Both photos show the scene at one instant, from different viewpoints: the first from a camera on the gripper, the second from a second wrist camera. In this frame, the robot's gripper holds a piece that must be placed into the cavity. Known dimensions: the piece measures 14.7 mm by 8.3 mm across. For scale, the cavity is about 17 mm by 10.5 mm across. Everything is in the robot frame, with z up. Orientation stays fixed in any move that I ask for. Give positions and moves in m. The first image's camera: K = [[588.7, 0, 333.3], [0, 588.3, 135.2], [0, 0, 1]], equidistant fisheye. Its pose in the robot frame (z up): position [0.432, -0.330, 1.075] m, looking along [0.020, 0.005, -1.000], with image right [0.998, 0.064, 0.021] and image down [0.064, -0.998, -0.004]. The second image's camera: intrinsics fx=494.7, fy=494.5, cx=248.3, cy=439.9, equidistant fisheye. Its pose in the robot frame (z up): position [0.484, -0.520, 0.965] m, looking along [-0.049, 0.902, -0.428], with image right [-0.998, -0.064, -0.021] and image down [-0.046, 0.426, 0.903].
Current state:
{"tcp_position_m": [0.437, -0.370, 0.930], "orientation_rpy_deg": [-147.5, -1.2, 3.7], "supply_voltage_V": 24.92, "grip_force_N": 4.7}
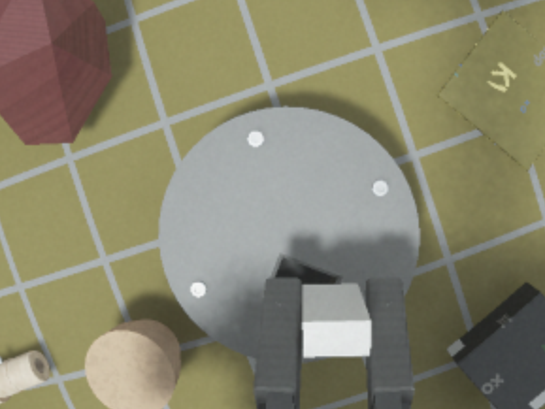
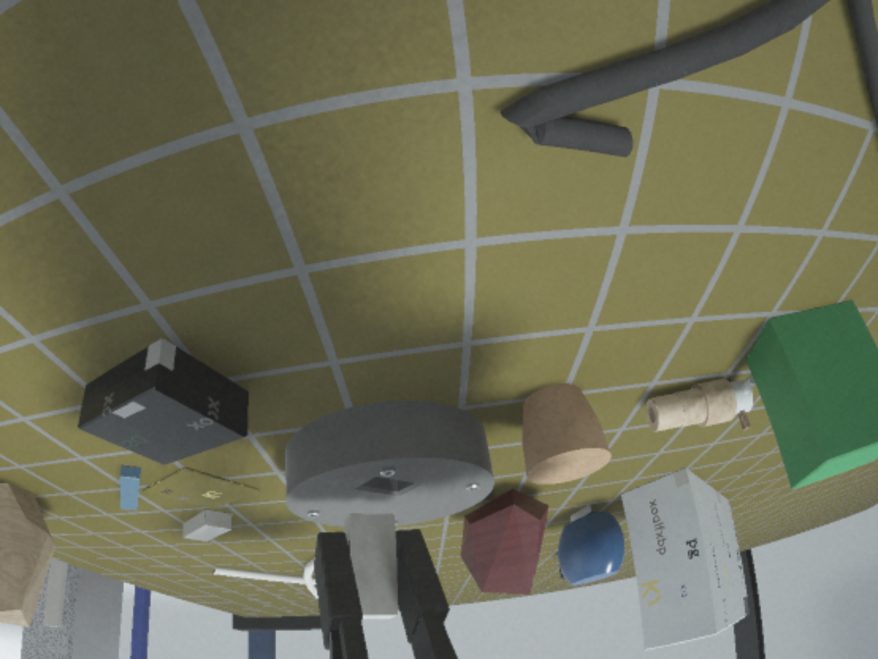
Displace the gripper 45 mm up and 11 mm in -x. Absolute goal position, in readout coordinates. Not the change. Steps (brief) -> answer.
Now at [0.437, -0.370, 0.930]
Move by [-0.011, 0.000, 0.045]
x: 0.437 - 0.011 = 0.426
y: -0.370 + 0.000 = -0.370
z: 0.930 + 0.045 = 0.975
Answer: [0.426, -0.370, 0.975]
